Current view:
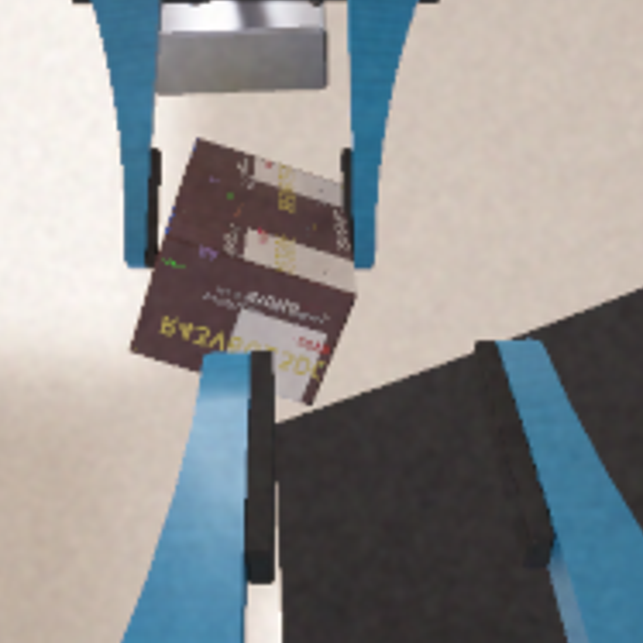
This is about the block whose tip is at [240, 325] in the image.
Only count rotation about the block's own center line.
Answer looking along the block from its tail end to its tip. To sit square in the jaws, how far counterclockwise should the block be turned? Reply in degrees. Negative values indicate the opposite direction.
-18.7
